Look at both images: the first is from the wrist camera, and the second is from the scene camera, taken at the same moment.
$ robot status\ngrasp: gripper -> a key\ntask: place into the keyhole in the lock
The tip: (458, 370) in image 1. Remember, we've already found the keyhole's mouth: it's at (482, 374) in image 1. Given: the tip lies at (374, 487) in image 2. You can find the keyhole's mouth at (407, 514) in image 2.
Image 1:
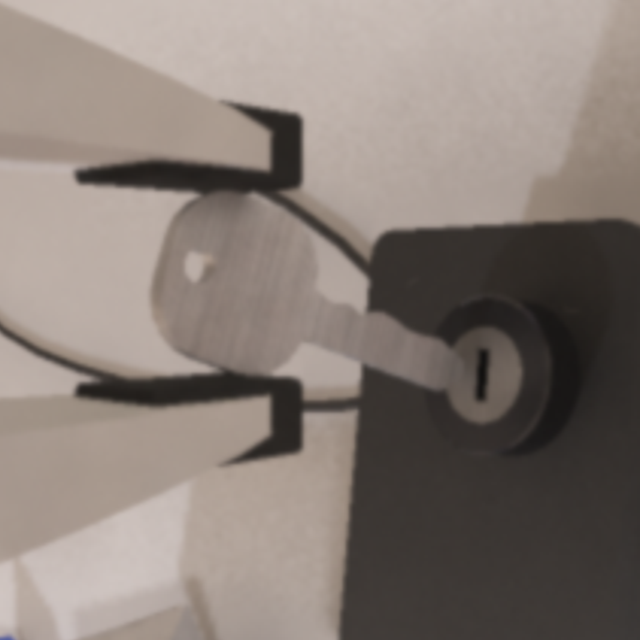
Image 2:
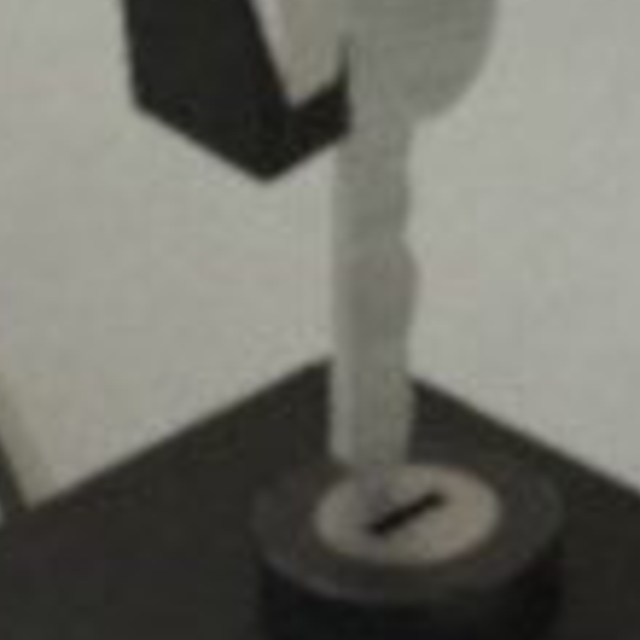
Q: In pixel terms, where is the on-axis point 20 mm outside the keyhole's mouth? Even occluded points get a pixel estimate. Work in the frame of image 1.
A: (382, 364)

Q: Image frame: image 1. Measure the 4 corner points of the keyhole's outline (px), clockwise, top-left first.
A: (478, 347), (490, 348), (486, 401), (474, 400)

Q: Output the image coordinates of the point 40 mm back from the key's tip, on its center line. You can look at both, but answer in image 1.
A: (216, 275)

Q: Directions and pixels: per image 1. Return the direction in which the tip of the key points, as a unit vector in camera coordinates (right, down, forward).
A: [0.76, 0.32, 0.56]

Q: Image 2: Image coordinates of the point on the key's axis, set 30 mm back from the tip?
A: (379, 84)

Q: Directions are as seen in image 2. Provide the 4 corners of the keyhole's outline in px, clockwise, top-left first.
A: (360, 529), (433, 489), (453, 499), (380, 539)

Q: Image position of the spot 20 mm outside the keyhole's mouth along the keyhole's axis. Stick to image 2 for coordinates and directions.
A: (397, 273)

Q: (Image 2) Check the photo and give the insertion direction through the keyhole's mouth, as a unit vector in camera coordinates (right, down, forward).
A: [0.00, 0.89, 0.45]

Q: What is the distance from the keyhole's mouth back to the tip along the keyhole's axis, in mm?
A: 0.5 mm

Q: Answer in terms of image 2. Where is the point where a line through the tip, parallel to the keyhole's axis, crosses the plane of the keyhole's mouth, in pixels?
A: (374, 493)

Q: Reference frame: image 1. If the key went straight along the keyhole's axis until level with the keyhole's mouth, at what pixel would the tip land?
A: (461, 370)

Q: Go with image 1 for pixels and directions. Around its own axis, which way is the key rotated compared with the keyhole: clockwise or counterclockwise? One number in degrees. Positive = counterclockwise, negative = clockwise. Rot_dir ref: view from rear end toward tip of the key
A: 0.0

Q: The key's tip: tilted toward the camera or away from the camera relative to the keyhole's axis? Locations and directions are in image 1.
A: toward

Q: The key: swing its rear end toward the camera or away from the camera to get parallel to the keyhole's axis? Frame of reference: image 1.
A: toward

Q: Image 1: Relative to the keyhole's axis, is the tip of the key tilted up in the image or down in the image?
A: down

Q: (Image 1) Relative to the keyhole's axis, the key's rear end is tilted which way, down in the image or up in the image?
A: up

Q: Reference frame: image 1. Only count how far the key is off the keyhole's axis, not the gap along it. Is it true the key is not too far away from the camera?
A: No

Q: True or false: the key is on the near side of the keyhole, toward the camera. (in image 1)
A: False
